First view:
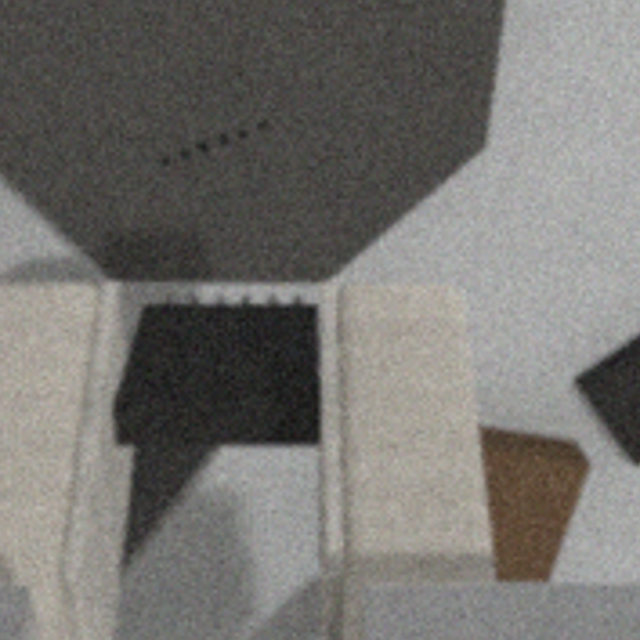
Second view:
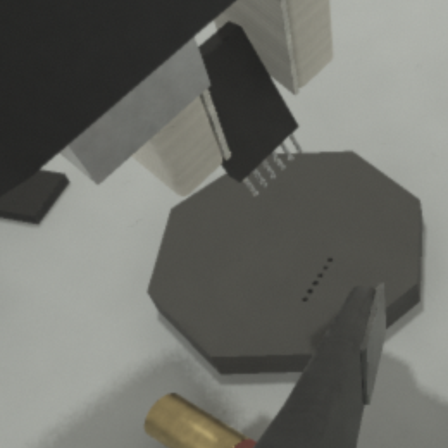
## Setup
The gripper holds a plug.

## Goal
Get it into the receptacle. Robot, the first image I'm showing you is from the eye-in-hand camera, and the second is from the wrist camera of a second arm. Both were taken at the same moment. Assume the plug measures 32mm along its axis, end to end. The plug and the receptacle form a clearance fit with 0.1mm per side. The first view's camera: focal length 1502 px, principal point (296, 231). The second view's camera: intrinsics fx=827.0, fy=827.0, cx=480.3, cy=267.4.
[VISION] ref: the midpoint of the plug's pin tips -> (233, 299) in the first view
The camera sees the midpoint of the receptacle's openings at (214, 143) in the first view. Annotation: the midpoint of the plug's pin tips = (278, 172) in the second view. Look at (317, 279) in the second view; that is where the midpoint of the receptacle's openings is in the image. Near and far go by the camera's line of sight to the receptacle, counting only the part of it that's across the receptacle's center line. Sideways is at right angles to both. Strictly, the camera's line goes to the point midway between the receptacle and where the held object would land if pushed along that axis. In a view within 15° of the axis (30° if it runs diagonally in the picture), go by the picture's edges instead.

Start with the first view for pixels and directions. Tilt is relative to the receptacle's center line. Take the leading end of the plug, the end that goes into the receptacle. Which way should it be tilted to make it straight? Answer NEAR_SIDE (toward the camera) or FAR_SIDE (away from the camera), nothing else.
NEAR_SIDE
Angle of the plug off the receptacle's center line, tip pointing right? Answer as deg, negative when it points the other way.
7.3
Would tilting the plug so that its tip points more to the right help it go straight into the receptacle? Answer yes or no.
no
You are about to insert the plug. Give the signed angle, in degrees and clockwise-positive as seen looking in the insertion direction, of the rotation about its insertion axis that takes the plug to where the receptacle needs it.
-18.2°
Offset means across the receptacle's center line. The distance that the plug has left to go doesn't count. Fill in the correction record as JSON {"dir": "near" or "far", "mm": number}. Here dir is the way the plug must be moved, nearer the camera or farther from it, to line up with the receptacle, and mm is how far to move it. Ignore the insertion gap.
{"dir": "near", "mm": 1.6}
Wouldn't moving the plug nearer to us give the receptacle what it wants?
Yes
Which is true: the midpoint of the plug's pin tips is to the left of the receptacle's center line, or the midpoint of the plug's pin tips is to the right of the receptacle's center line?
left
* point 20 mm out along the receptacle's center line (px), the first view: (235, 201)
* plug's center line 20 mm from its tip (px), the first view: (224, 373)
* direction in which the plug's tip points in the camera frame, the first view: [0.00, -0.27, 0.96]
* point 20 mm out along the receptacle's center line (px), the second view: (300, 224)
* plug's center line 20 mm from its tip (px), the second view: (232, 100)
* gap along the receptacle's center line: 40.3 mm
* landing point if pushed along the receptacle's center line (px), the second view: (316, 291)
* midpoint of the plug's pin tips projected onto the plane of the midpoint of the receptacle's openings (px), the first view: (191, 164)
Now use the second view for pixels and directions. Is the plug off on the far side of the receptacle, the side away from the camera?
No
